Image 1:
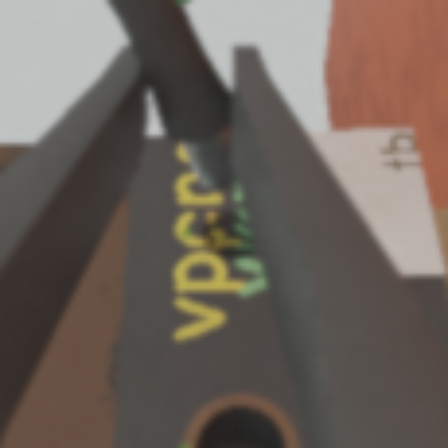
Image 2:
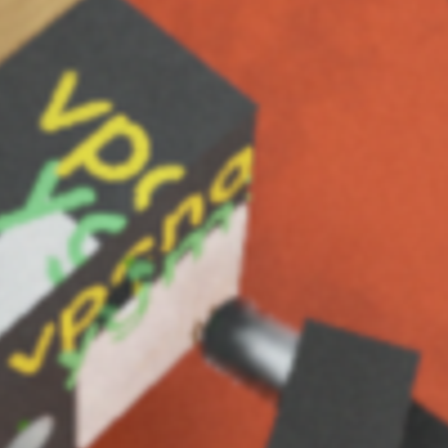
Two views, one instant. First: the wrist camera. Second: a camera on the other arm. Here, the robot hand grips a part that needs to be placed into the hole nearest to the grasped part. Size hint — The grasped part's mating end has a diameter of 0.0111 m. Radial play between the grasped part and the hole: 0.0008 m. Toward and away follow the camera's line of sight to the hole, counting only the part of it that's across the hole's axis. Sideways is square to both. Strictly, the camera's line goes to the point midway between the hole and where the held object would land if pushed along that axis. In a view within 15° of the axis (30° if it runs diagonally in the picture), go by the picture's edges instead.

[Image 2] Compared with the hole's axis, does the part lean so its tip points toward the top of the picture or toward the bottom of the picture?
Down
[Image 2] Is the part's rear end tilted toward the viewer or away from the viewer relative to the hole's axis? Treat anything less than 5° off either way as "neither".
Toward
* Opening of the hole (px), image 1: [233, 232]
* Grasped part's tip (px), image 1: [223, 168]
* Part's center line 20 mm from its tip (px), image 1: [193, 103]
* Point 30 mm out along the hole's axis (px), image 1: [233, 138]
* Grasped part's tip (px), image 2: [223, 328]
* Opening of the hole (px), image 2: [127, 292]
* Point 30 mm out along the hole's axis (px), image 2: [277, 425]
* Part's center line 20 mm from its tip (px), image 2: [328, 396]
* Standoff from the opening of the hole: 14.6 mm
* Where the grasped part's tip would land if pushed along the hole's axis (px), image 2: [151, 265]
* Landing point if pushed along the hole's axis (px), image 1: [224, 212]
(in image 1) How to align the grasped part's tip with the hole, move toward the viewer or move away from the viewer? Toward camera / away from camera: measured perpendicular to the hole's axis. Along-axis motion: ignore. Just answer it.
Toward
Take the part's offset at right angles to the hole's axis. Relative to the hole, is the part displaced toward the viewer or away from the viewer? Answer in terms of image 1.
Away from the viewer
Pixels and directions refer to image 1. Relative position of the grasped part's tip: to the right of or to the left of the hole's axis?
Left
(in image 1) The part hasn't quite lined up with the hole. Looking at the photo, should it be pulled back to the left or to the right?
It should be pulled back to the right.
